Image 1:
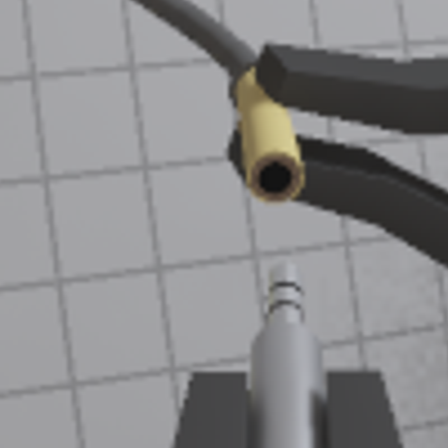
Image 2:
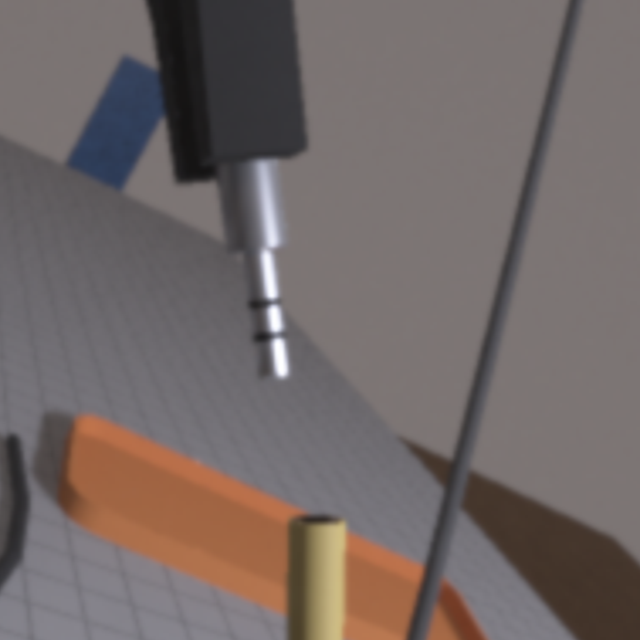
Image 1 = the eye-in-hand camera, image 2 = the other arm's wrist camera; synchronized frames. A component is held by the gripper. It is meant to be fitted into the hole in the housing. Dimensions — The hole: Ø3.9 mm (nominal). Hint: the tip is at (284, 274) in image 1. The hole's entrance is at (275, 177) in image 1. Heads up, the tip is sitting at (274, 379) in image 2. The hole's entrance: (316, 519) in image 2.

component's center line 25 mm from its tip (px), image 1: (286, 421)
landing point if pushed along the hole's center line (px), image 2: (273, 522)
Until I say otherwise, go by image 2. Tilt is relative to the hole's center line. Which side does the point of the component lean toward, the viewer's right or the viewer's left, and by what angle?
The viewer's right, 8°
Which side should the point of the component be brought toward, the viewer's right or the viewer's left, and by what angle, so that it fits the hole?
The viewer's left, 8°
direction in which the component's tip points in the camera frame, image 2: [0.13, 0.98, 0.16]
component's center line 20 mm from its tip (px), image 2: (250, 195)
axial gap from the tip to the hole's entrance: 15.6 mm
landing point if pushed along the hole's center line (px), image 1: (275, 219)
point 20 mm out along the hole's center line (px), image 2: (319, 338)
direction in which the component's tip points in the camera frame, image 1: [0.02, -0.43, 0.90]
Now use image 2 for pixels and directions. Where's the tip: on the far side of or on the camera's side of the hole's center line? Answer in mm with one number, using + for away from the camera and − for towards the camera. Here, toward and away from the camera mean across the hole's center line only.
-1.6
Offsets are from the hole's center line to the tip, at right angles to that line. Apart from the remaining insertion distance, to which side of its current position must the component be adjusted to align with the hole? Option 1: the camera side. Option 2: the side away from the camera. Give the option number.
2
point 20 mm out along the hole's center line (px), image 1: (287, 245)
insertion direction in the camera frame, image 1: [-0.04, -0.30, 0.95]
